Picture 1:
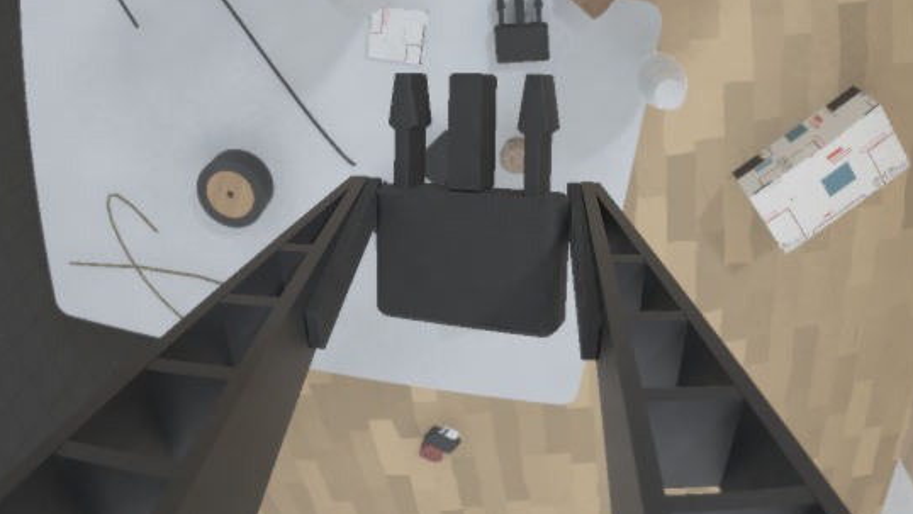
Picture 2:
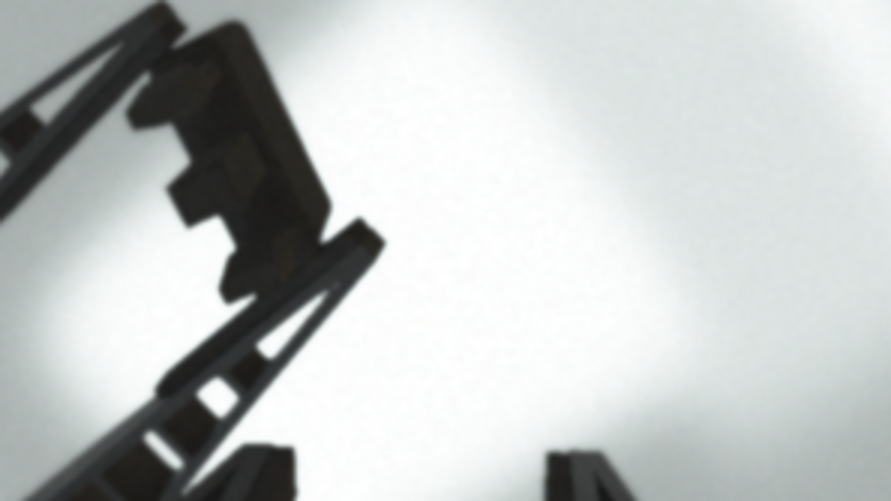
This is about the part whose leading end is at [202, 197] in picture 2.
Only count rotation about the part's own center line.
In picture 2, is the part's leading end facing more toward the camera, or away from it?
Toward

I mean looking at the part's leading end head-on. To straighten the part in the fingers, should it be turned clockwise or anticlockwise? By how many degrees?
Anticlockwise, 17°
